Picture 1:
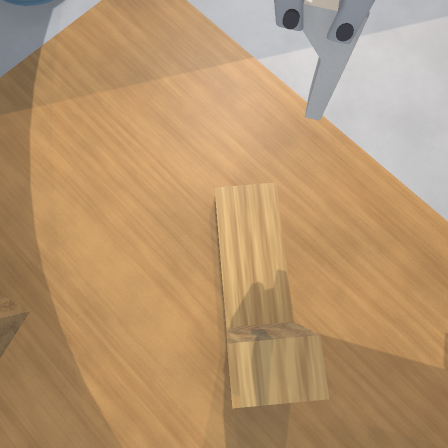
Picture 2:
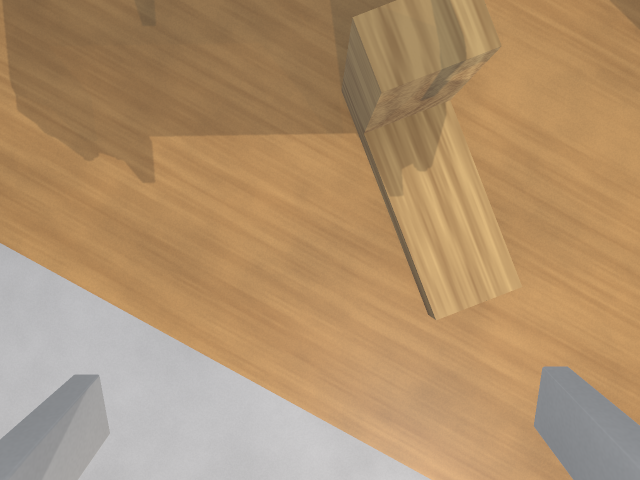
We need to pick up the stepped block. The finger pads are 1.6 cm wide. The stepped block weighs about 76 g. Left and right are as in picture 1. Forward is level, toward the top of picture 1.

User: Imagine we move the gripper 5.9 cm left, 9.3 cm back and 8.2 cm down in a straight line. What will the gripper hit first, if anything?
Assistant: Nothing
